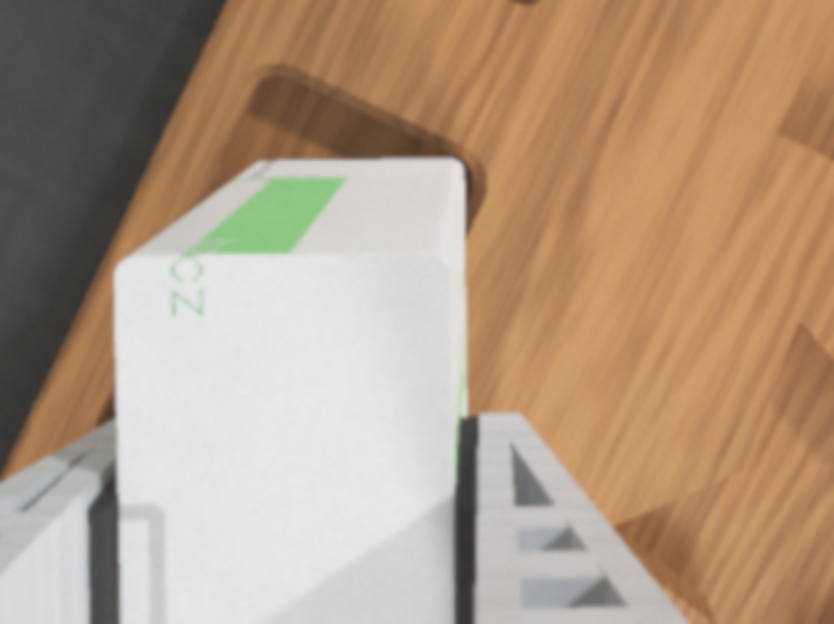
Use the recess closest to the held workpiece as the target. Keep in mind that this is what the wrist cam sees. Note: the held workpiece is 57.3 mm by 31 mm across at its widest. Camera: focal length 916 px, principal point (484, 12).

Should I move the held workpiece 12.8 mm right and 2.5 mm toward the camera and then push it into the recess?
Not yet. That move goes the wrong way. Swing the held workpiece's tail end 3° right, pivoting on its leading end. Roll it 26° clockwise, as seen from its tail end. Shift the held workpiece 12.8 mm left and 2.5 mm toward the camera. Then guide it straight in.
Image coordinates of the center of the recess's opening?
(282, 309)
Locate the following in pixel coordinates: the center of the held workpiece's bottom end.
(359, 355)
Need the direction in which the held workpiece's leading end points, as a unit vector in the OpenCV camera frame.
[0.00, -0.02, 1.00]
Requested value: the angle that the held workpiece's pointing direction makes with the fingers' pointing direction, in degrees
0°
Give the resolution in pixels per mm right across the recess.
6.8
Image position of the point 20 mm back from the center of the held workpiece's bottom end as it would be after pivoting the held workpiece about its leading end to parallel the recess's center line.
(345, 423)
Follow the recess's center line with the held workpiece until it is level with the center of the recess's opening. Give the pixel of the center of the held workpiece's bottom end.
(360, 350)
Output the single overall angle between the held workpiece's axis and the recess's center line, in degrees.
3°
